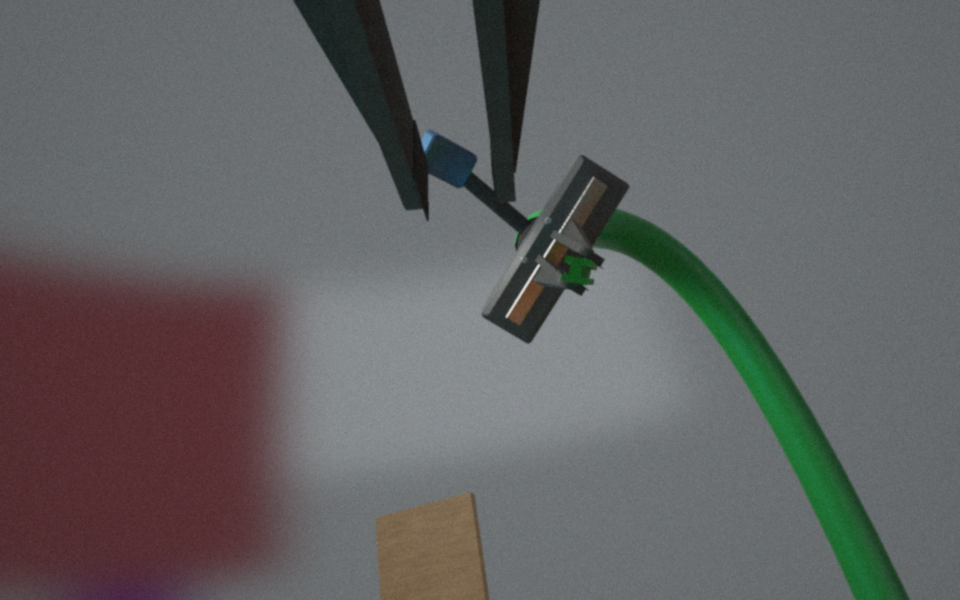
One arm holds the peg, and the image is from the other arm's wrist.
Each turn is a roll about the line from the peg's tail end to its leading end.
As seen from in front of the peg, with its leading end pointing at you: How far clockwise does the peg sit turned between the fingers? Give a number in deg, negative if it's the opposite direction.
-20
